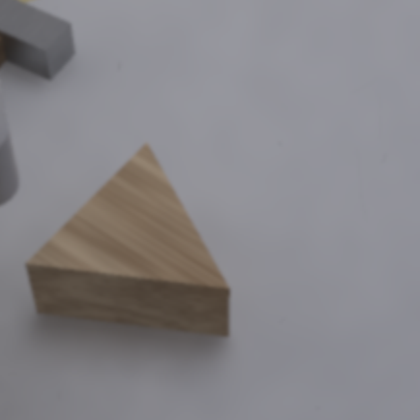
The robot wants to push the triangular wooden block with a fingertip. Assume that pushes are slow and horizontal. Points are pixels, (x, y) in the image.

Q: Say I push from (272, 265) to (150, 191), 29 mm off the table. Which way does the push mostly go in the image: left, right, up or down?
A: left

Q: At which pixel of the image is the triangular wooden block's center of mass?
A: (136, 254)

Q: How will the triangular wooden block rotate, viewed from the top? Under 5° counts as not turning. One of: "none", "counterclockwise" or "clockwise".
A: counterclockwise
